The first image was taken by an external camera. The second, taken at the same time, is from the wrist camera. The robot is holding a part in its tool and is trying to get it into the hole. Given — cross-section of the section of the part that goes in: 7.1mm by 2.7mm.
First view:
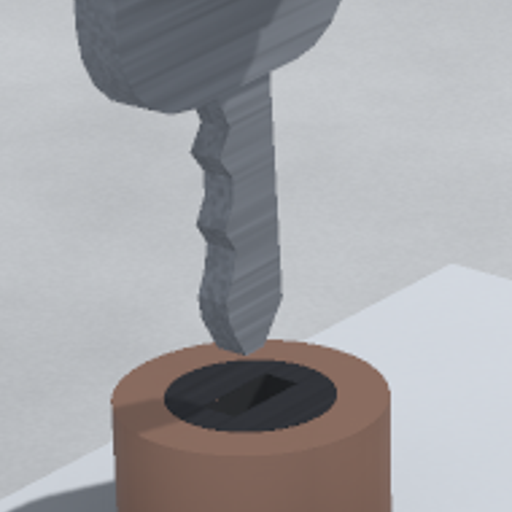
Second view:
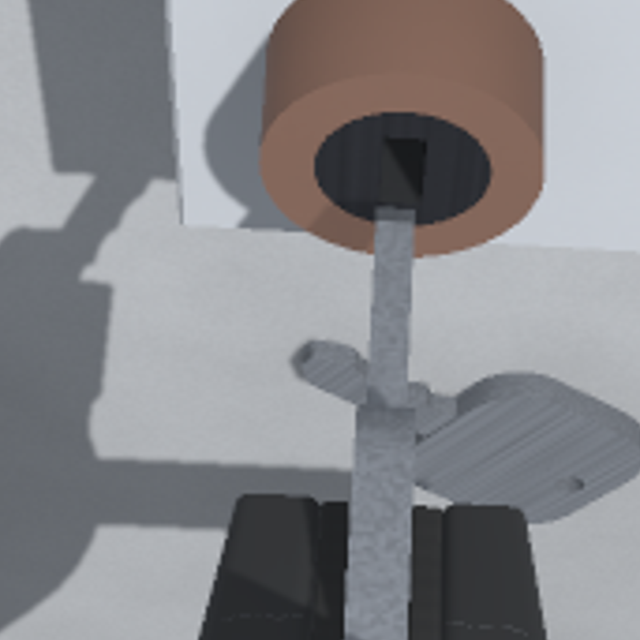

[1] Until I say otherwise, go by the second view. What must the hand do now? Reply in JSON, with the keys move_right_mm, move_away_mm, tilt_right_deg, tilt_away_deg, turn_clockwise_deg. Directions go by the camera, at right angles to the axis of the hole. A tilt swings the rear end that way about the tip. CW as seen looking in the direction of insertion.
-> {"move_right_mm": 0.5, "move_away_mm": -0.4, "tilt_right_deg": 1, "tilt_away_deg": -1, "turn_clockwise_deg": 1}

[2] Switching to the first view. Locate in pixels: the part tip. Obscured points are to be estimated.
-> (240, 347)

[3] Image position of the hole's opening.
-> (250, 395)

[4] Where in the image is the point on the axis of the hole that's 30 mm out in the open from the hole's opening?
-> (238, 11)

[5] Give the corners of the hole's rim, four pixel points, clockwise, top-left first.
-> (202, 407), (265, 373), (297, 383), (234, 417)

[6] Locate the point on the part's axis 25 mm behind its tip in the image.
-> (221, 26)

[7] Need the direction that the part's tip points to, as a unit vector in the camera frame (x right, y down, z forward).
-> [0.06, 0.88, 0.48]

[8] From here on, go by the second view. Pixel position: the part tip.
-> (395, 217)

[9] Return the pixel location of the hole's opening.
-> (402, 171)

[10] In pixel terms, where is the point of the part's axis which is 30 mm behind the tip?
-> (377, 585)

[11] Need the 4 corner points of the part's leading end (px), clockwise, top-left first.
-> (376, 207), (414, 209), (413, 227), (376, 225)

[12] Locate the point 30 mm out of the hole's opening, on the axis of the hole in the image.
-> (393, 525)

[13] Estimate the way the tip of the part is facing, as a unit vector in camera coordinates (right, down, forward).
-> [0.01, -0.89, 0.46]

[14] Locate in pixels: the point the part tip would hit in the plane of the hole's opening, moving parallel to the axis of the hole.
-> (396, 174)

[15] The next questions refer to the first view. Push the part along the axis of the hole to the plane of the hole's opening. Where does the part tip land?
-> (242, 395)

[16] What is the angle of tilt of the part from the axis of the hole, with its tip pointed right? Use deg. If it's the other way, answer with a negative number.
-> 1.5

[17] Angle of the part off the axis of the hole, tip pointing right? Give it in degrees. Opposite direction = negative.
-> 1.5
